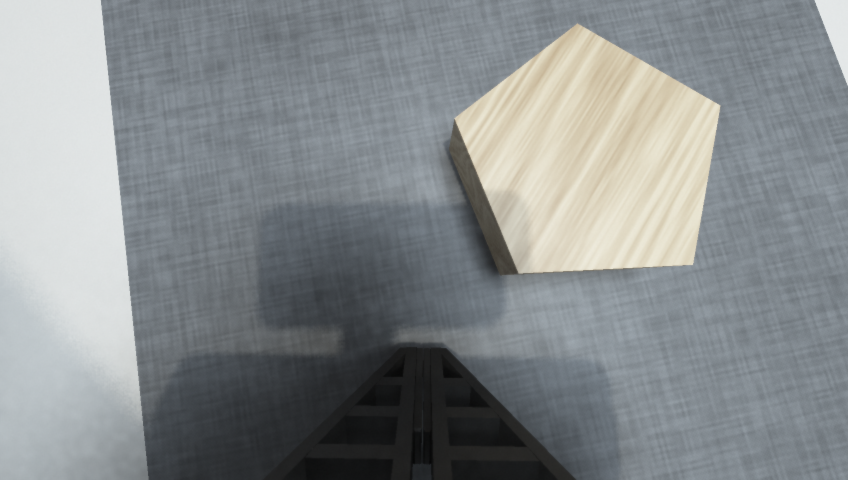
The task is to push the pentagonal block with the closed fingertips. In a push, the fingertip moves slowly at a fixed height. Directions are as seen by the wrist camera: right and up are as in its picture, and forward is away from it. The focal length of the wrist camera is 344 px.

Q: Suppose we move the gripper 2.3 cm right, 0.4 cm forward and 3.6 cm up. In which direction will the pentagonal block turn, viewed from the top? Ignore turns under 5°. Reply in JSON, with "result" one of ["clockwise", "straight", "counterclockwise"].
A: {"result": "straight"}
